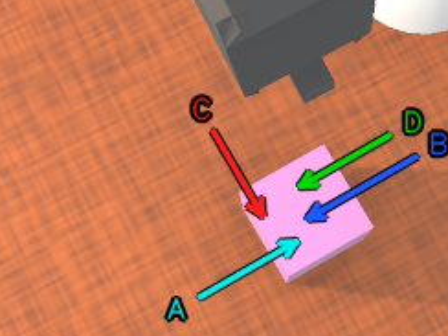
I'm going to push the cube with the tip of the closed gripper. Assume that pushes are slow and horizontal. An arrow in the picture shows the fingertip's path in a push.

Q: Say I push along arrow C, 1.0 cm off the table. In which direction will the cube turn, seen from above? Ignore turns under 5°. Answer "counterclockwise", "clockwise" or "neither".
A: counterclockwise
